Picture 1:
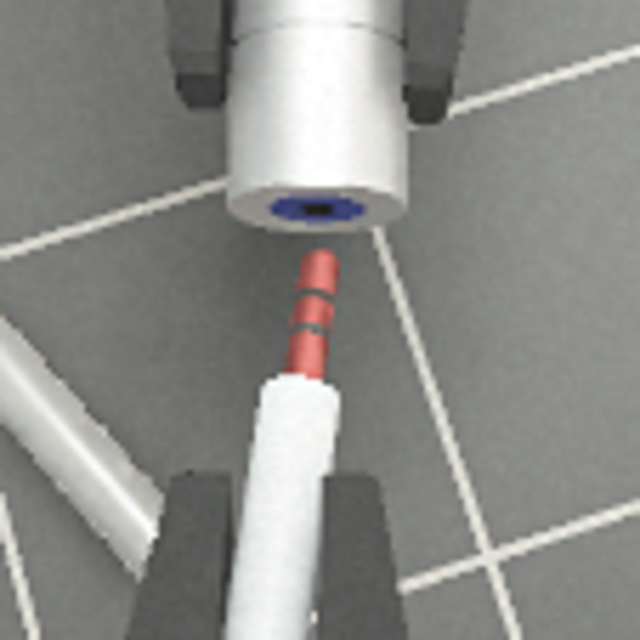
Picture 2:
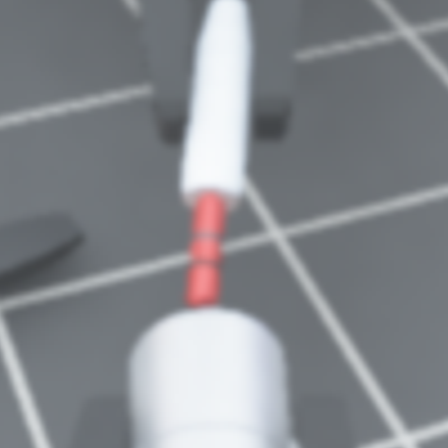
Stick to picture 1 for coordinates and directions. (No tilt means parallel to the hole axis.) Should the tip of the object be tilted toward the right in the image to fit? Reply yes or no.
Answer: no
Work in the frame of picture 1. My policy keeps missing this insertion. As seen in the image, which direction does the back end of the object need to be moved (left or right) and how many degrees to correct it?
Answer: Right, 6.5 degrees
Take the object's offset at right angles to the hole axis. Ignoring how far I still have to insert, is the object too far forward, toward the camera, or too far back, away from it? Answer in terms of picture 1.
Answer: It's too far forward.
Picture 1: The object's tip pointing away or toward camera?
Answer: away
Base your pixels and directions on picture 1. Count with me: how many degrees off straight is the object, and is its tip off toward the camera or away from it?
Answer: 18.1 degrees, away from the camera.
